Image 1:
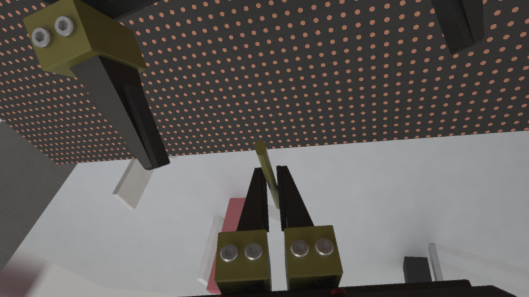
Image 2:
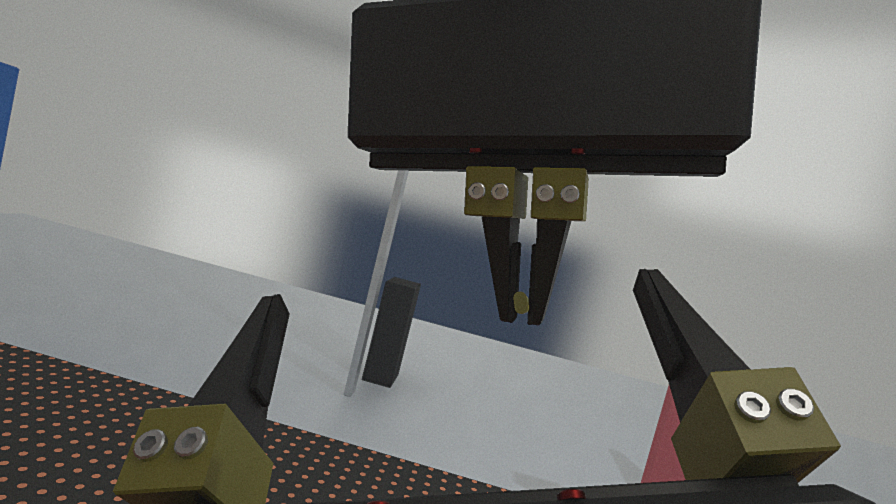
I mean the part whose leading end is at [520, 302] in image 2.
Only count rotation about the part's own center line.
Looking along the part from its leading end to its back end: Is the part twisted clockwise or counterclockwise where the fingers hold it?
counterclockwise
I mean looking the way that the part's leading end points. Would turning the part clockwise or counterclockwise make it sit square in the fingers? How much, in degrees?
counterclockwise, 12°
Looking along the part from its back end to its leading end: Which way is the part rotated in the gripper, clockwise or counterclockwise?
clockwise
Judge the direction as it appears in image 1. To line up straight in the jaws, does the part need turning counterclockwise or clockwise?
clockwise
